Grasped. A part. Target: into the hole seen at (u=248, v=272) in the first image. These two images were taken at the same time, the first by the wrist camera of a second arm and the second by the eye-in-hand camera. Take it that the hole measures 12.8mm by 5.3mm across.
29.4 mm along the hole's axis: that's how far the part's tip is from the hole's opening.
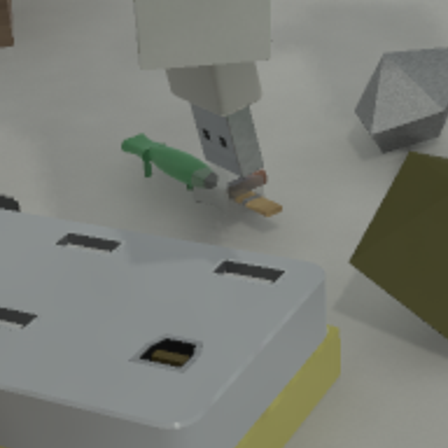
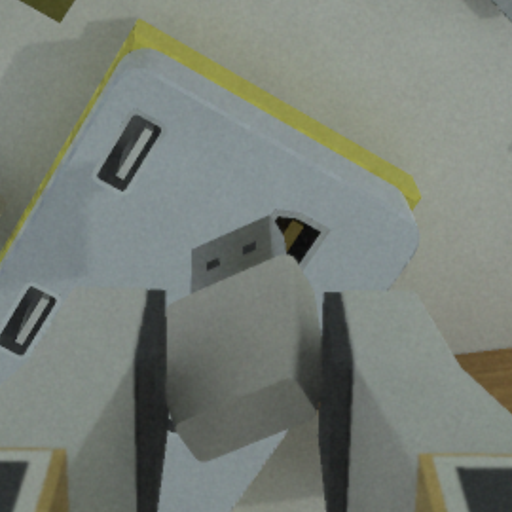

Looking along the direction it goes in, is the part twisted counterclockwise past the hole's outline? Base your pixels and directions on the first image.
No.
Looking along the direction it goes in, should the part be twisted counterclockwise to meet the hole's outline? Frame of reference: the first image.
Yes.
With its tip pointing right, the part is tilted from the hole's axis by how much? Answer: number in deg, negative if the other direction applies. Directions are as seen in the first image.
10
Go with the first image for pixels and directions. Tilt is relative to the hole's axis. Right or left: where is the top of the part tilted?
left
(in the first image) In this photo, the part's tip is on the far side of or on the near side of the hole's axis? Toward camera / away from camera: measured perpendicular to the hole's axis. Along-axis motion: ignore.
near side
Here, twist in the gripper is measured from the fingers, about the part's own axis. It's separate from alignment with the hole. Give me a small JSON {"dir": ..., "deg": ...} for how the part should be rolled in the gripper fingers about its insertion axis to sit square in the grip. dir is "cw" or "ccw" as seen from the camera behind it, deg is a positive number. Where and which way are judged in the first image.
{"dir": "cw", "deg": 28}
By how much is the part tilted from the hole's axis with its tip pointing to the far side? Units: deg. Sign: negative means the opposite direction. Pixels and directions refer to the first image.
1
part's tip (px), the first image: [234, 163]
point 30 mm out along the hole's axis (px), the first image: [238, 119]
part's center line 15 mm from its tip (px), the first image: [212, 79]
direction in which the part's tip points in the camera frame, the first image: [0.26, 0.78, 0.56]
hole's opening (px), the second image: [129, 153]
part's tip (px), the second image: [237, 243]
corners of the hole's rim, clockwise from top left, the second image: [134, 112], [163, 128], [123, 192], [95, 177]
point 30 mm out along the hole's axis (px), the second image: [109, 231]
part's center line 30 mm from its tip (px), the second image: [244, 403]
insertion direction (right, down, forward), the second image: [-0.02, -0.29, 0.96]
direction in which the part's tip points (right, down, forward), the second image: [-0.03, -0.46, 0.89]
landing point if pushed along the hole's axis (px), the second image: [235, 164]
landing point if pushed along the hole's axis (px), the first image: [245, 319]
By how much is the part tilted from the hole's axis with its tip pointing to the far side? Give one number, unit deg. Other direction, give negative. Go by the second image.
-10
